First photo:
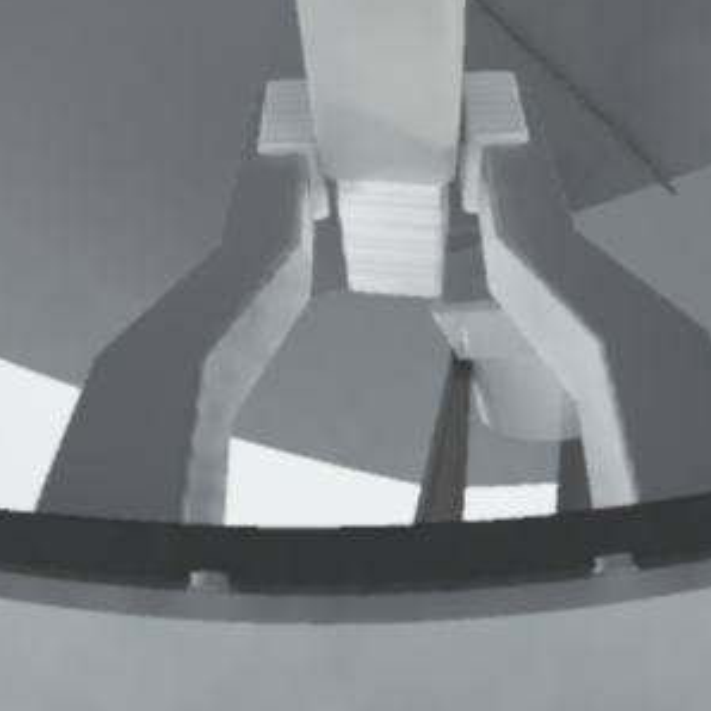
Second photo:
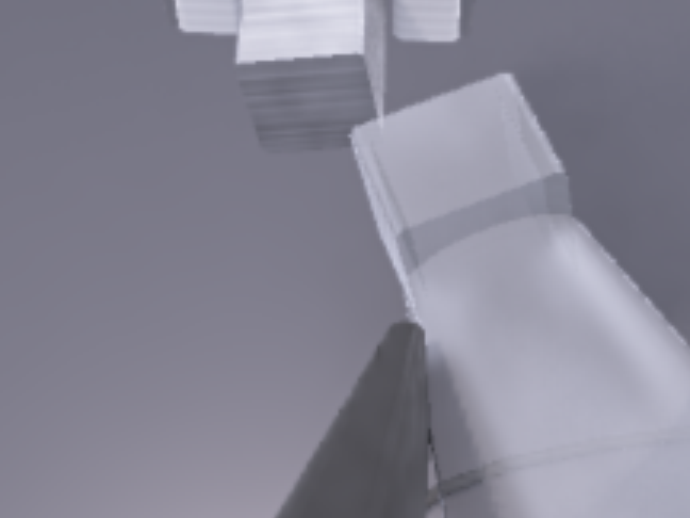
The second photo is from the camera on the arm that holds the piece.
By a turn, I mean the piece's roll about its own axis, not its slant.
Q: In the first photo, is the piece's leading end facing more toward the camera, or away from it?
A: Toward
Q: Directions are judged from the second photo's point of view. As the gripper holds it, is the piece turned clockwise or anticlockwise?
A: Anticlockwise
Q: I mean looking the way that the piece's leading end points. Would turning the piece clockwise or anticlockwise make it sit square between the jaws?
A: Clockwise
